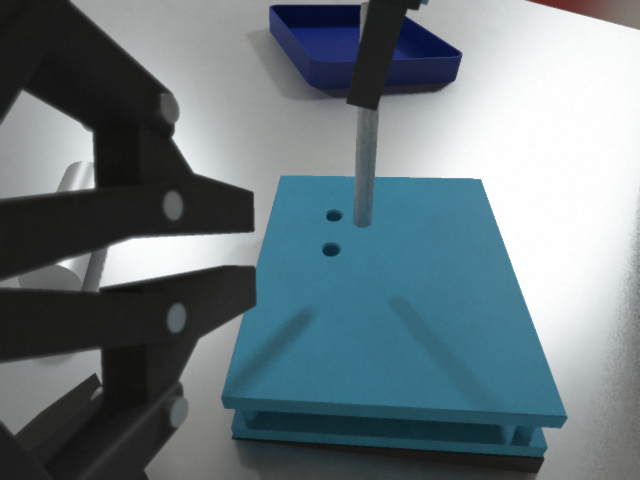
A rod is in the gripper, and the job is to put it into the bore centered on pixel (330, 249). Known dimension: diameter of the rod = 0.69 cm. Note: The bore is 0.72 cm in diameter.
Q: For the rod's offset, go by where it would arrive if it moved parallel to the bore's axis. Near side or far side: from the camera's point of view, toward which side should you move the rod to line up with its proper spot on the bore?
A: Far side

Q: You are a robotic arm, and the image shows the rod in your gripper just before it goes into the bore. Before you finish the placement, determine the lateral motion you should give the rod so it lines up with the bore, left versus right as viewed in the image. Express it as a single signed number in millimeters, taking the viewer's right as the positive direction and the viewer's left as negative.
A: -12 mm

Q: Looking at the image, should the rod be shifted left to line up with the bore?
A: Yes

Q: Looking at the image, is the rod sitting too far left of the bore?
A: No

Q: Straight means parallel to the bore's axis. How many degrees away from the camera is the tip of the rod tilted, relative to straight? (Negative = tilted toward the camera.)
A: -3°

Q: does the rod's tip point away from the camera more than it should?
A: no
